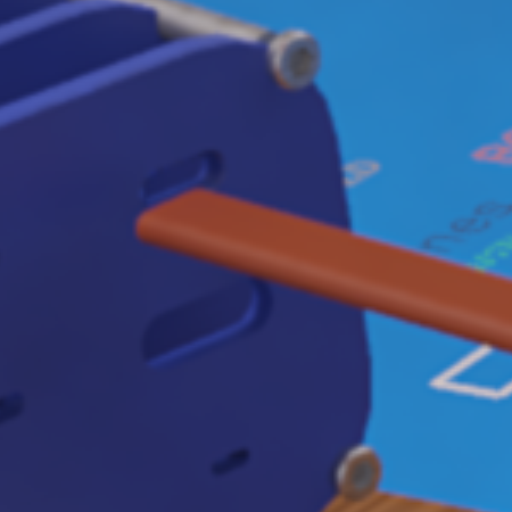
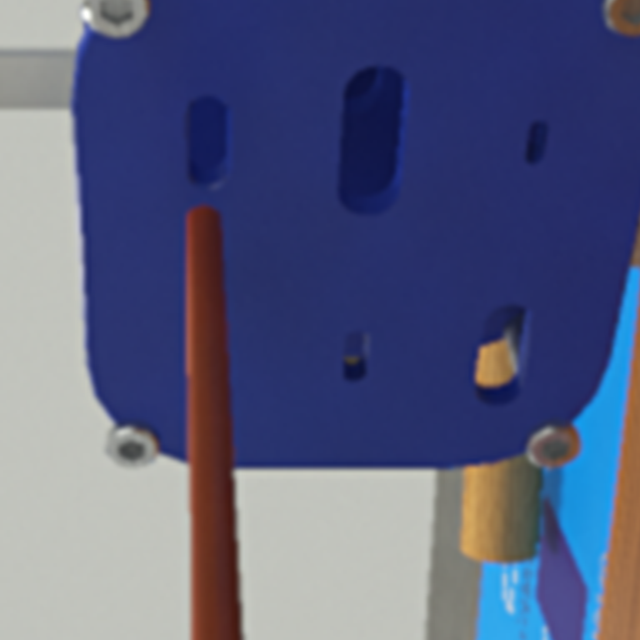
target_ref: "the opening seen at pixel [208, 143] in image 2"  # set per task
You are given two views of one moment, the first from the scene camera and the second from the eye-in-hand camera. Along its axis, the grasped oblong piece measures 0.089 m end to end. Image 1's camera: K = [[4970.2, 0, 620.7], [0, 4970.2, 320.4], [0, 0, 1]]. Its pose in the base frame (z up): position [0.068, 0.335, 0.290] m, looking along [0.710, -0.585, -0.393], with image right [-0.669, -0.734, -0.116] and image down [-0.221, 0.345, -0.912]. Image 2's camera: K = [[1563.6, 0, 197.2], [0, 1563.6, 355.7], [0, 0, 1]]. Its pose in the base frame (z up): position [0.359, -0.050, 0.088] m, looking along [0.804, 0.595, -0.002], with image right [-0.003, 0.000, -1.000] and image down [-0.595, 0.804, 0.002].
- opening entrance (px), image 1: [184, 180]
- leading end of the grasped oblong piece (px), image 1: [172, 216]
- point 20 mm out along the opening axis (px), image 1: [288, 218]
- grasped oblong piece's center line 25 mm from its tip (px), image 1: [322, 260]
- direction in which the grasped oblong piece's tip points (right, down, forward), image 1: [-0.71, -0.21, 0.67]
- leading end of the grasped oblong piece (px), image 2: [204, 250]
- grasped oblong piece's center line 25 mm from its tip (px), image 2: [208, 378]
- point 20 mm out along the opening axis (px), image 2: [210, 246]
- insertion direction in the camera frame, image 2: [0.00, -0.62, 0.79]
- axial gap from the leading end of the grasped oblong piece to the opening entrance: 8.9 mm
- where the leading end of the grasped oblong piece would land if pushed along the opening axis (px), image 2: [203, 205]
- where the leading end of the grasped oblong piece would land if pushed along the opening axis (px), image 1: [127, 199]
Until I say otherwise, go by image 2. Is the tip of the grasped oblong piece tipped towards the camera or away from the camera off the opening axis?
away
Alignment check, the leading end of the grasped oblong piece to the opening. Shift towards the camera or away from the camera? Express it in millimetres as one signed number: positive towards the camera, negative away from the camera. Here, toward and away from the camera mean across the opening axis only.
8.0
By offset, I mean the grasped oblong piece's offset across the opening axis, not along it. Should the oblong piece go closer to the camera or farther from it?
Closer
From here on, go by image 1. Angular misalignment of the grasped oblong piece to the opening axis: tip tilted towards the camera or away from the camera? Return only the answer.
towards
